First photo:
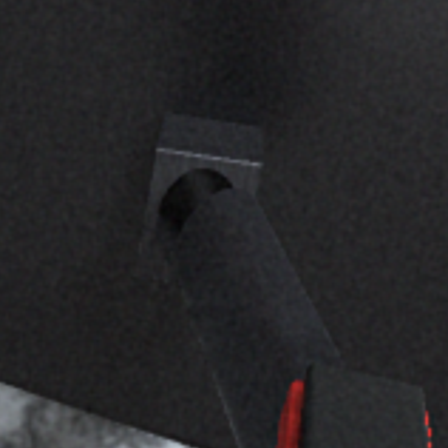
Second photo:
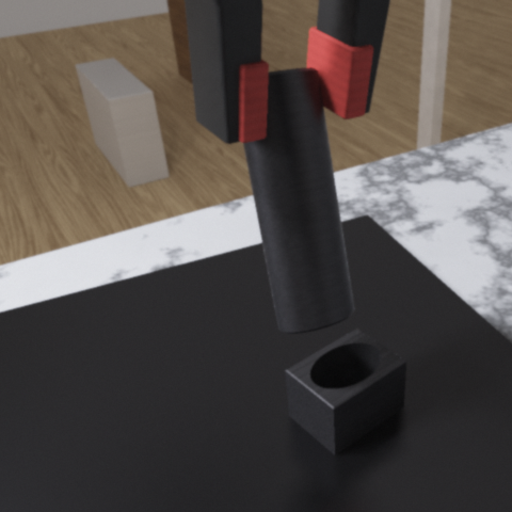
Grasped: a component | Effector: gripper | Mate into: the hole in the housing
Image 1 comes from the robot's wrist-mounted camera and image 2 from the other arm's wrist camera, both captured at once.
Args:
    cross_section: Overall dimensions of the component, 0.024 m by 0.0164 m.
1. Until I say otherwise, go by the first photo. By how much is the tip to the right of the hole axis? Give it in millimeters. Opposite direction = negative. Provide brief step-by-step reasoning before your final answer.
Tip at x=217, y=238, hole at x=197, y=221
Gap along the axis ≈ 18.7 mm
Pushed straight in, it lands at x=220, y=192
Its miss has a component of 20.1 px to the right
Scale that way ≈ 4.83 px/mm
Offset = 20.1 / 4.83 = 4.2 mm
Answer: 4.2

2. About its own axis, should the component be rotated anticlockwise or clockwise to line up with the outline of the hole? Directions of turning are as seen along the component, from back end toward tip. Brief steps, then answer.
Across its tip, its midline runs from x=179, y=239 to x=252, y=237
Matched to the hole, that would run from x=179, y=241 to x=253, y=236
So it's rolled about 3° clockwise
Answer: anticlockwise

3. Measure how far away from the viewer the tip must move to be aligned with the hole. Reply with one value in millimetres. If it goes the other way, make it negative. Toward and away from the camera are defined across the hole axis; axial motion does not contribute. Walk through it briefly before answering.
The first photo: tip at x=217, y=238, hole at x=197, y=221
The second photo: tip at x=317, y=321, hole at x=346, y=364
Let g be the gap along the axis, d the offset away from the first photo's camera, and s the offset to the right in the first photo
s ≈ 4.2 mm
In the first photo it looks 2.8 mm out along the axis: 0.48 g + 0.88 d - 0.02 s = 2.8
In the second photo it looks 12.5 mm out along the axis: 0.75 g + 0.48 d + 0.46 s = 12.5
Solving: g = 18.4 mm, d = -6.8 mm
Answer: 6.8

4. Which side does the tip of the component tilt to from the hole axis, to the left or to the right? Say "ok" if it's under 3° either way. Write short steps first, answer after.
Tip at x=217, y=238
30 mm back along its center line: x=270, y=358
If it were straight, that would be at x=209, y=338
The difference has a component of 63.5 px to the right
At about 6.39 px/mm, that's 63.5 / 6.39 = 9.9 mm
Its back end leans asin(9.9 / 30) = 19° that way, so its tip points to the left
Answer: left

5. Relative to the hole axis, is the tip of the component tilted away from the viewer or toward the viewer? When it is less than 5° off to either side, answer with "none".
toward

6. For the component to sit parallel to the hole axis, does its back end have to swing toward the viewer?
yes

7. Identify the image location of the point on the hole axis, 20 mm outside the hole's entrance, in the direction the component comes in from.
x=191, y=274

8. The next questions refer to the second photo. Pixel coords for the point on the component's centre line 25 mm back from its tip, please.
x=302, y=234

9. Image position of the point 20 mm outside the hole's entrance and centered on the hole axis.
x=345, y=312

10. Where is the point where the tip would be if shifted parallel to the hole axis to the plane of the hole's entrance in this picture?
x=320, y=370

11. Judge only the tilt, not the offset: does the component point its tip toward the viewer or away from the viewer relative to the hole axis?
toward

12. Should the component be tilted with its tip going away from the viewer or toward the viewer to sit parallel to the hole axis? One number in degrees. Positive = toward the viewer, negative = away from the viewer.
-20
